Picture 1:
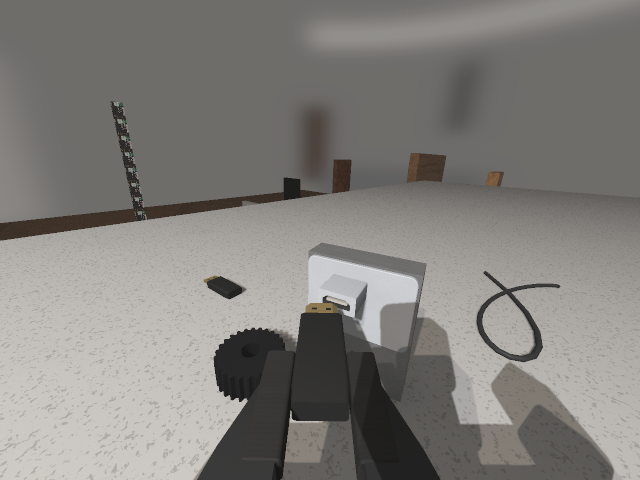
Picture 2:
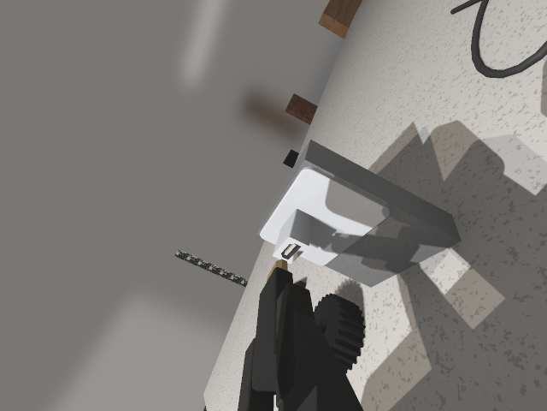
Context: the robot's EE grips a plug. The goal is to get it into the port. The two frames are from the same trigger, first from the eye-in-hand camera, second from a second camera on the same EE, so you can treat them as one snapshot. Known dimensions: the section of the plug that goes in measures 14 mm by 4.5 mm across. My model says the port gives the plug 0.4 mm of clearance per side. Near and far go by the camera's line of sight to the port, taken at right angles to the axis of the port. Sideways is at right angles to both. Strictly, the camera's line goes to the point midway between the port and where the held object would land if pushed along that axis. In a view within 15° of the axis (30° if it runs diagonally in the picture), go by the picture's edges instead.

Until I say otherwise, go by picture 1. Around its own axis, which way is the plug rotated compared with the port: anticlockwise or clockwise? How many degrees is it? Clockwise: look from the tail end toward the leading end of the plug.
Anticlockwise, 1 deg
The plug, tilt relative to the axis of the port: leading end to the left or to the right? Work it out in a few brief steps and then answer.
Leading end at (321, 306)
30 mm back along its center line: (320, 361)
If it were straight, that would be at (282, 350)
The difference has a component of 36.8 px to the right
At about 3.0 px/mm, that's 36.8 / 3.0 = 12.3 mm
Its tail end leans asin(12.3 / 30) = 24° that way, so its leading end points to the left
Answer: Left
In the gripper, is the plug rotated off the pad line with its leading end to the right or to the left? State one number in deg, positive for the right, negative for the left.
0
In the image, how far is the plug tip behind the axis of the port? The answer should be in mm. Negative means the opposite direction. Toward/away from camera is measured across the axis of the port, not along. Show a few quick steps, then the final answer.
Picture 1: leading end at (321, 306), port at (335, 302)
Picture 2: leading end at (275, 270), port at (289, 251)
Let g be the gap along the axis, d the offset away from picture 1's camera, and s the offset to the right in picture 1
s ≈ -3.8 mm
In picture 1 it looks 5.8 mm out along the axis: 0.63 g + 0.78 d + 0.02 s = 5.8
In picture 2 it looks -3.9 mm across the axis (right is positive): 0.66 d + 0.75 s = -3.9
Solving: g = 11.3 mm, d = -1.6 mm
Answer: -1.6
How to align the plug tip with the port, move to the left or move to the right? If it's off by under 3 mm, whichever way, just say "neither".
Right
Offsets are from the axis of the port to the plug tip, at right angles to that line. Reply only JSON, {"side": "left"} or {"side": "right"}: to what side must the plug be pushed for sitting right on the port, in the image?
{"side": "right"}
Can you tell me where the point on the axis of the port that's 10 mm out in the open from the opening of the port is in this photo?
(327, 313)
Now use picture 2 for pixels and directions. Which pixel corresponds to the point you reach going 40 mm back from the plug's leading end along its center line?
(274, 353)
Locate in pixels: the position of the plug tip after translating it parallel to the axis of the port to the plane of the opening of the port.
(281, 250)
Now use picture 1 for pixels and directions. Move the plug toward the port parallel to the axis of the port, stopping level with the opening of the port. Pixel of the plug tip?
(331, 295)
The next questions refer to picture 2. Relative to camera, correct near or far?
Near
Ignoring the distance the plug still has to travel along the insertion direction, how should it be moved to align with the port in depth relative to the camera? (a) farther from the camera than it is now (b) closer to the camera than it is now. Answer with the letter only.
b
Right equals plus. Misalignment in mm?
-3.9 mm
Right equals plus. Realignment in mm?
3.9 mm
